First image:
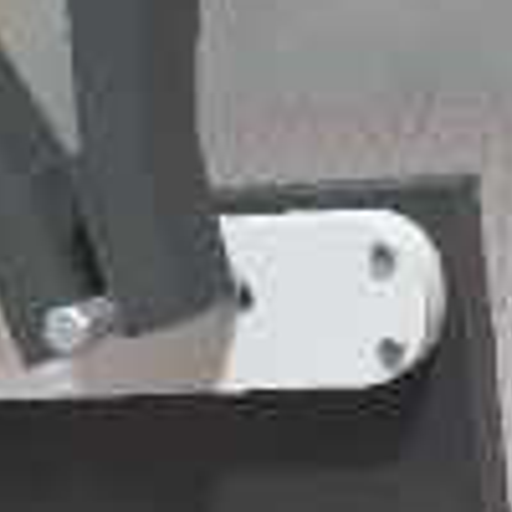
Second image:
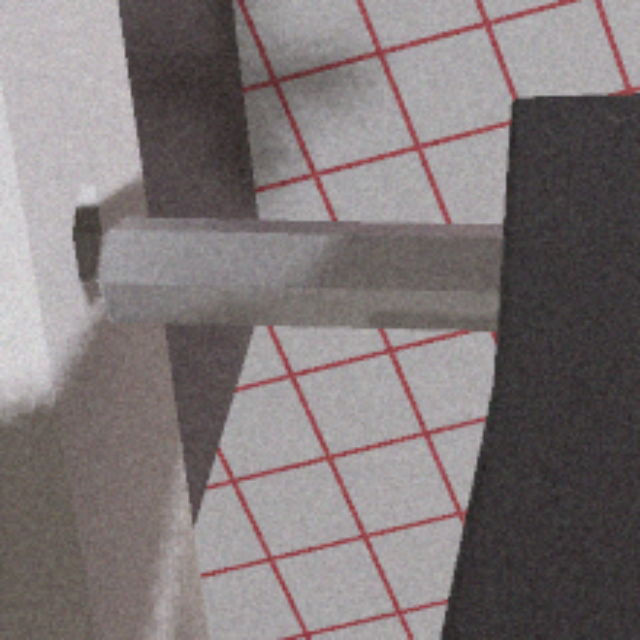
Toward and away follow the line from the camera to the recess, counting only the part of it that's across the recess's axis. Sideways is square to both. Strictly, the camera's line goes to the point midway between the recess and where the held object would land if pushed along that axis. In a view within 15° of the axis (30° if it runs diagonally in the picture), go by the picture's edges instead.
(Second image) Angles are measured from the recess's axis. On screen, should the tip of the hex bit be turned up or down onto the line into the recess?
down

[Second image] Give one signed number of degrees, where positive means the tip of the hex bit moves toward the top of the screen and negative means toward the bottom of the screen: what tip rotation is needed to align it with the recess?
-2

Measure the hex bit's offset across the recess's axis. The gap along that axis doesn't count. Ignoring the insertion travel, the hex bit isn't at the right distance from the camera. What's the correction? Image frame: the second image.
Move it farther from the camera.

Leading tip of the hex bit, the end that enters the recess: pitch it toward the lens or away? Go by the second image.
Toward the lens

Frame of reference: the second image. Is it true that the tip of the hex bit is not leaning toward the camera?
Yes

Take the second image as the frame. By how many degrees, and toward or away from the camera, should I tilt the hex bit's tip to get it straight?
3 degrees, toward the camera.

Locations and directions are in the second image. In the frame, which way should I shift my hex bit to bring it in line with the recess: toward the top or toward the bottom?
top
